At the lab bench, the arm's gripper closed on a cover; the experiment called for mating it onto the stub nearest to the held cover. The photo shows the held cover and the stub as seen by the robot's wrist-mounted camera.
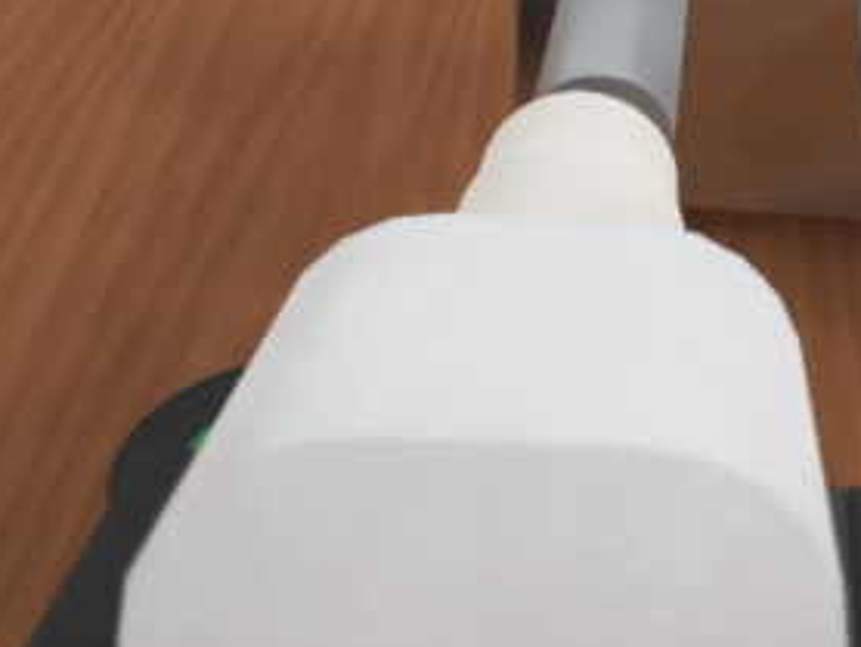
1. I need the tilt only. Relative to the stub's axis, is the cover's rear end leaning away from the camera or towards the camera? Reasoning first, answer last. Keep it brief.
Leading end at (579,183)
50 mm back along its center line: (551,351)
If it were straight, that would be at (531,448)
The difference has a component of 88.1 px towards the camera
At about 6.97 px/mm, that's 88.1 / 6.97 = 12.6 mm
Its rear end leans asin(12.6 / 50) = 15° that way, so its leading end points away from the camera
=> Towards

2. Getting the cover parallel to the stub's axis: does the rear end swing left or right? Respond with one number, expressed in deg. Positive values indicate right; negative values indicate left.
0

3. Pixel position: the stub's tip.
(600,137)

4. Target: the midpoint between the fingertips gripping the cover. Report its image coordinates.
(528,521)

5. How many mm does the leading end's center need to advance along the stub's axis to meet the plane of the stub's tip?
14.2 mm

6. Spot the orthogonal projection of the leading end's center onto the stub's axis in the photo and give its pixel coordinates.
(591,194)

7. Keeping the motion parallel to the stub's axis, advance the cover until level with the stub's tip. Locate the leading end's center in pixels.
(590,127)
